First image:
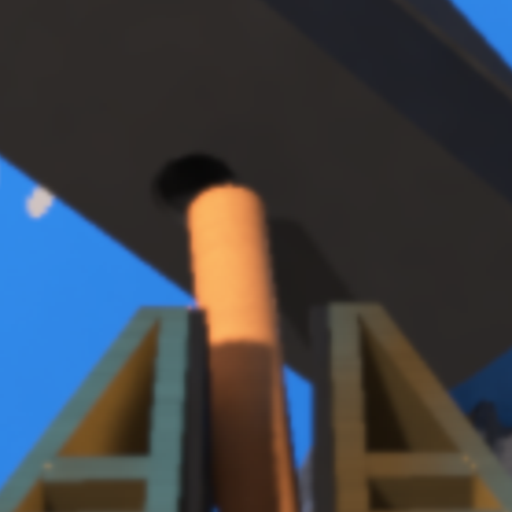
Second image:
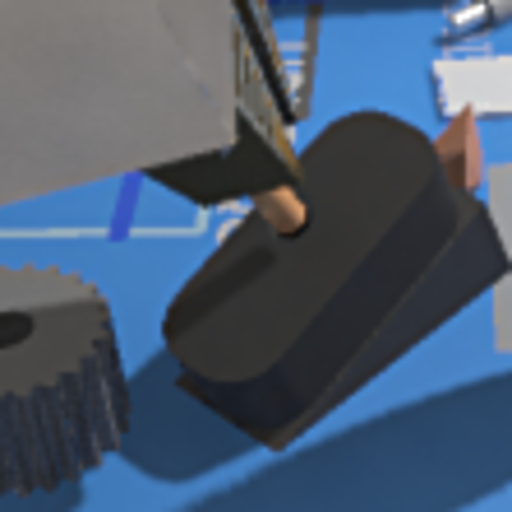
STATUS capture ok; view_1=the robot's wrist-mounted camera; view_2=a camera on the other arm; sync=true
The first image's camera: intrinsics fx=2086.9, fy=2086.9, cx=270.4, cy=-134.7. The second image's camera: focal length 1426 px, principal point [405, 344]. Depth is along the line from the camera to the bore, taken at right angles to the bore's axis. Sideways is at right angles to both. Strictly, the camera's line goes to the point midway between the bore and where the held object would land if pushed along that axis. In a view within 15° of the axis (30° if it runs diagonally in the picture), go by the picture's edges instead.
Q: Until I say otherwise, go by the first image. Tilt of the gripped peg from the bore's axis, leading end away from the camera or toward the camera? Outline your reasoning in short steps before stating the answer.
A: If it were straight, the gripped peg would be seen about 39° from end-on
It's seen about 46° from end-on
Its tail end leans 46 - 39 = 7° away from the camera, so its leading end points toward the camera
=> Toward
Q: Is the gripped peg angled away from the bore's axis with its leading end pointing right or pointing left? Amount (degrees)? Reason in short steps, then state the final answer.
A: Leading end at [226, 213]
20 mm back along its center line: [247, 405]
If it were straight, that would be at [221, 385]
The difference has a component of 26.4 px right
At about 13.31 px/mm, that's 26.4 / 13.31 = 2.0 mm
Its tail end leans asin(2.0 / 20) = 6° that way, so its leading end points left
=> Left, 6 degrees
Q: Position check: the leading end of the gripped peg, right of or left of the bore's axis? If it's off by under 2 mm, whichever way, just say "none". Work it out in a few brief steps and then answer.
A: Leading end at [226, 213], bore at [197, 190]
Gap along the axis ≈ 4.6 mm
Pushed straight in, it lands at [227, 178]
Its miss has a component of 29.6 px right
Scale that way ≈ 11.74 px/mm
Offset = 29.6 / 11.74 = 2.5 mm
=> Right
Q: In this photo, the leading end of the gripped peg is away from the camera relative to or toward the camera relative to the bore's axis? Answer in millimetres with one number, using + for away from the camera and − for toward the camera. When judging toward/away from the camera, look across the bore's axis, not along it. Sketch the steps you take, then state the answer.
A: The first image: leading end at [226, 213], bore at [197, 190]
The second image: leading end at [288, 217], bore at [290, 222]
Let g be the gap along the axis, d the offset away from the first image's camera, and s the offset to the right in the first image
s ≈ 2.5 mm
In the first image it looks 1.8 mm out along the axis: 0.63 g + 0.78 d - 0.01 s = 1.8
In the second image it looks 0.3 mm across the axis (right is positive): -0.92 d - 0.4 s = 0.3
Solving: g = 4.6 mm, d = -1.4 mm
=> -1.4
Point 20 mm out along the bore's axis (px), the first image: [189, 355]
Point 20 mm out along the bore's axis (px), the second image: [251, 154]
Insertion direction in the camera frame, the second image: [0.26, 0.51, 0.82]
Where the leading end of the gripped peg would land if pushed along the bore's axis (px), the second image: [297, 232]
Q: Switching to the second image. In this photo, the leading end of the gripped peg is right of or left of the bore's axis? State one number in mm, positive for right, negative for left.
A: +0.3
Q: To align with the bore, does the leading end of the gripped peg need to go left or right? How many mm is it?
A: Left, 0.3 mm
